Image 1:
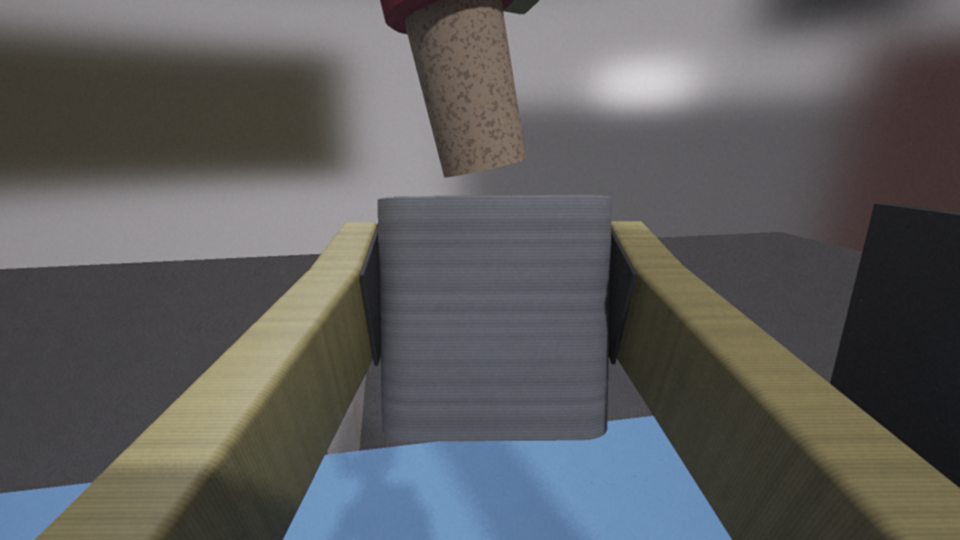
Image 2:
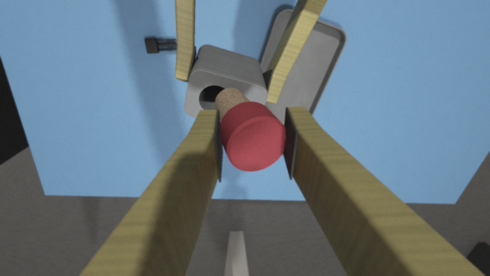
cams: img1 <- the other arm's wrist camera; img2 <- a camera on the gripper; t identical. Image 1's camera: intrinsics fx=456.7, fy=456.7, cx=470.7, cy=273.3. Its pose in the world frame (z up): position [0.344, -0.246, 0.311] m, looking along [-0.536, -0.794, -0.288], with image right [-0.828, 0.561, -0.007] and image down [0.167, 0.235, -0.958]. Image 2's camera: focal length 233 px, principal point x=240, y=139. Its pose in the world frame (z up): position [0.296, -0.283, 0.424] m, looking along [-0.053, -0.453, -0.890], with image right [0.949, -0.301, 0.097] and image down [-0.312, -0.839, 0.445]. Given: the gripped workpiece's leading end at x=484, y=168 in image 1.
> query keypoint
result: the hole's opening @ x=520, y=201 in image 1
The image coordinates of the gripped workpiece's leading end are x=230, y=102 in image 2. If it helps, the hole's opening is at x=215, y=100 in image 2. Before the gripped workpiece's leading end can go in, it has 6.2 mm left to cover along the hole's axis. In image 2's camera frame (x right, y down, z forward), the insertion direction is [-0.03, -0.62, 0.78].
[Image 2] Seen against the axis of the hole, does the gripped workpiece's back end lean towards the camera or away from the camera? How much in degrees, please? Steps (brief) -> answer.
Tip at x=230, y=102
30 mm back along its center line: x=247, y=129
If it were straight, that would be at x=229, y=137
The difference has a component of 7.3 px towards the camera
At about 1.89 px/mm, that's 7.3 / 1.89 = 3.9 mm
Its back end leans asin(3.9 / 30) = 7° that way, so its tip points away from the camera
Answer: towards, 7°

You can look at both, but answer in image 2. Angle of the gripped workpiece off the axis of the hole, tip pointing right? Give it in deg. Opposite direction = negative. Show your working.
Tip at x=230, y=102
30 mm back along its center line: x=247, y=129
If it were straight, that would be at x=229, y=137
The difference has a component of 16.9 px right
At about 2.34 px/mm, that's 16.9 / 2.34 = 7.2 mm
Its back end leans asin(7.2 / 30) = 14° that way, so its tip points left
Answer: -14

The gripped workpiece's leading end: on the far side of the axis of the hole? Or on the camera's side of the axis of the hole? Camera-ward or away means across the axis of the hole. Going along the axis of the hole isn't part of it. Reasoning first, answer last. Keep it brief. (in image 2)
Image 2: tip at x=230, y=102, hole at x=215, y=100
Image 1: tip at x=484, y=168, hole at x=520, y=201
Let g be the gap along the axis, d the offset away from image 2's camera, and s the offset to the right in image 2
s ≈ 8.2 mm
In image 2 it looks 0.3 mm out along the axis: 0.48 g + 0.87 d - 0.06 s = 0.3
In image 1 it looks 6.6 mm out along the axis: 1.0 g - 0.07 d + 0.02 s = 6.6
Solving: g = 6.3 mm, d = -2.5 mm
Answer: camera's side

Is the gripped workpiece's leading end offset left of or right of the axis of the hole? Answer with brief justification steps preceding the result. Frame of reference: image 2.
Tip at x=230, y=102, hole at x=215, y=100
Gap along the axis ≈ 6.2 mm
Pushed straight in, it lands at x=230, y=97
Its miss has a component of 14.8 px right
Scale that way ≈ 1.82 px/mm
Offset = 14.8 / 1.82 = 8.1 mm
Answer: right
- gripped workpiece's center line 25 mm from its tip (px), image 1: x=456, y=31
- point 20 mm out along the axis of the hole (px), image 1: x=520, y=102
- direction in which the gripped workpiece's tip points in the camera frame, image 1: [0.21, 0.94, 0.25]
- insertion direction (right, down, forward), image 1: [0.00, 1.00, 0.08]
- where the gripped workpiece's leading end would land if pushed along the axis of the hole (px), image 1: x=485, y=200

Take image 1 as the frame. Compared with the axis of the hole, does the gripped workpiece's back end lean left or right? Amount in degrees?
left, 11°

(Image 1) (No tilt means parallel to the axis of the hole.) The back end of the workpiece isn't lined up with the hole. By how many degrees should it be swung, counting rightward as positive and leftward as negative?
+11°
